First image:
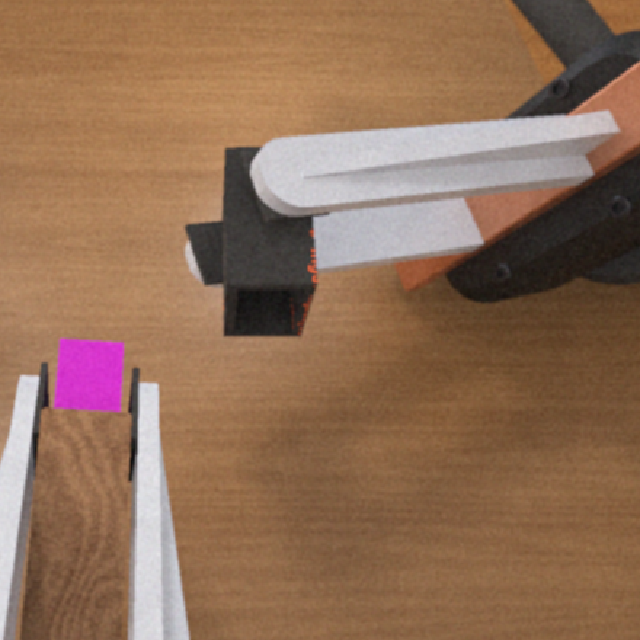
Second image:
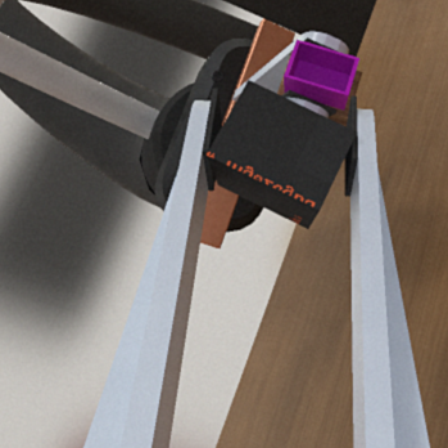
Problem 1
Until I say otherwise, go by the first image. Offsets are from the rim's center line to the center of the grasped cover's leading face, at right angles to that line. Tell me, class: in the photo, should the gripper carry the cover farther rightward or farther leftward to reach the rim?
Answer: It should carry it farther leftward.
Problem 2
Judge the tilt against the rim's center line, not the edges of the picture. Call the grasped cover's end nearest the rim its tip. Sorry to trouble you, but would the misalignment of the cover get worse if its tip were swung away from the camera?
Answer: No
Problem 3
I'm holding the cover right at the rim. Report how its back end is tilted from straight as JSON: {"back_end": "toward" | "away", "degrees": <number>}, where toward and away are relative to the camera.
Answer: {"back_end": "away", "degrees": 2.3}
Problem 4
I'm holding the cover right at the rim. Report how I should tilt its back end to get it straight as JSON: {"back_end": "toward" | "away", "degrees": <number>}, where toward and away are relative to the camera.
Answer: {"back_end": "toward", "degrees": 2.3}
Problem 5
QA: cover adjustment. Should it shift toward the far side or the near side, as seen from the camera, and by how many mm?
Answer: Near side, 2.9 mm
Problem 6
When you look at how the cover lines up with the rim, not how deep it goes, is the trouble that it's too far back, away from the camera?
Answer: Yes
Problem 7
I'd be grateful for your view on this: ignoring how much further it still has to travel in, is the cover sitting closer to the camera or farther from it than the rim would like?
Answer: farther
